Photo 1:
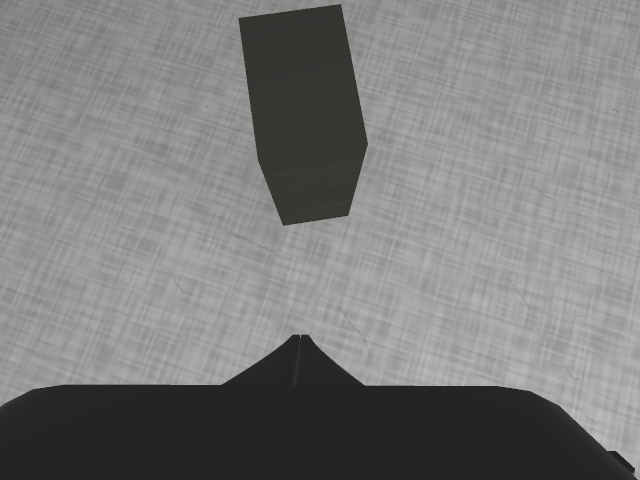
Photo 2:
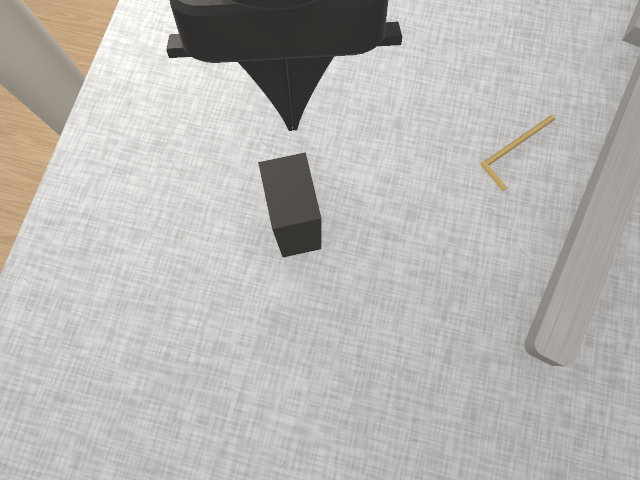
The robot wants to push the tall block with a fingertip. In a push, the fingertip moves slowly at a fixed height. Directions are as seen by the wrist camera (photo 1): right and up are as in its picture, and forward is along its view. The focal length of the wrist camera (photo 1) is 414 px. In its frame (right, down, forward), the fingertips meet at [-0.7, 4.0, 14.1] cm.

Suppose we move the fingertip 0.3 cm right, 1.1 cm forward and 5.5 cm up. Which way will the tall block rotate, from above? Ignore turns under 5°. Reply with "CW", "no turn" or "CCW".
no turn
